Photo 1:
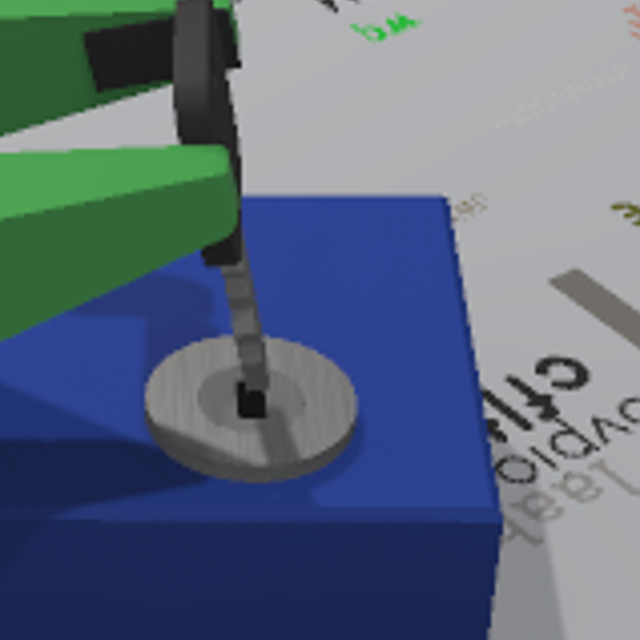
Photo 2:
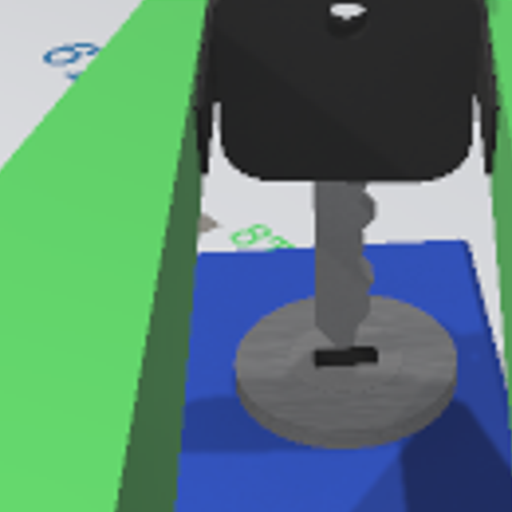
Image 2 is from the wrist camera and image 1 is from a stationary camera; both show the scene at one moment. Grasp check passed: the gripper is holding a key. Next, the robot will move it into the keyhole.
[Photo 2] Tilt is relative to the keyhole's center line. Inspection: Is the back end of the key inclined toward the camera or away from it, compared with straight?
The back end is inclined 12° toward the camera.
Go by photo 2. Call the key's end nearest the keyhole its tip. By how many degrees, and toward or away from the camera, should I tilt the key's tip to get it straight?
12 degrees, toward the camera.
